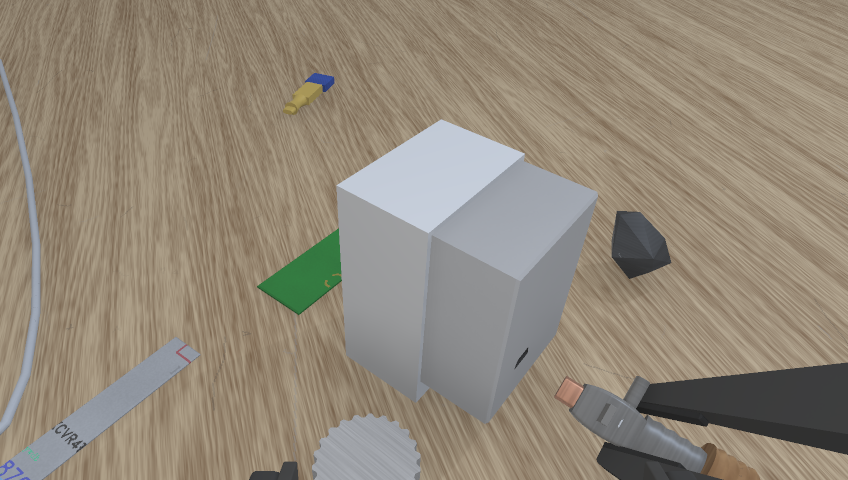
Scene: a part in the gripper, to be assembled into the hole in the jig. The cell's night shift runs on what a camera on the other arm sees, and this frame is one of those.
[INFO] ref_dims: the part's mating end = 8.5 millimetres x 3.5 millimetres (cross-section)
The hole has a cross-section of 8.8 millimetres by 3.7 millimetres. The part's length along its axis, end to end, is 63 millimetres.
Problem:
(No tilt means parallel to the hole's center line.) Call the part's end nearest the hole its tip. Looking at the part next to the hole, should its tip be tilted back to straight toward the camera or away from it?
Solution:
Its tip should be tilted back away from the camera.

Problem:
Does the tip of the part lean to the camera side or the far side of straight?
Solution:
It leans to the camera side, by 13°.

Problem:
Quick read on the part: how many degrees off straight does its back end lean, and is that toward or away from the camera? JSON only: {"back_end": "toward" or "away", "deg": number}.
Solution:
{"back_end": "away", "deg": 13}

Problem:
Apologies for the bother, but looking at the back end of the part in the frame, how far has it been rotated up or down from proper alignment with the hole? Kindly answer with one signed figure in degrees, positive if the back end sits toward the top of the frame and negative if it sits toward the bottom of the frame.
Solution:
-2°

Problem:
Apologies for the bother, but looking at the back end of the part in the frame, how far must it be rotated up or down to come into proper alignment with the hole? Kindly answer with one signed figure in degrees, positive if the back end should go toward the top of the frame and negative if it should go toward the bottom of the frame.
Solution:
+2°

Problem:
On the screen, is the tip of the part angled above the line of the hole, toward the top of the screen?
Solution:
Yes

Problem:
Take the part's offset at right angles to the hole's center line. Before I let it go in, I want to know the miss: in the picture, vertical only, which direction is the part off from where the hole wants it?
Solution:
Down

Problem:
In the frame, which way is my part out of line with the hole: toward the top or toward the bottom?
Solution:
bottom
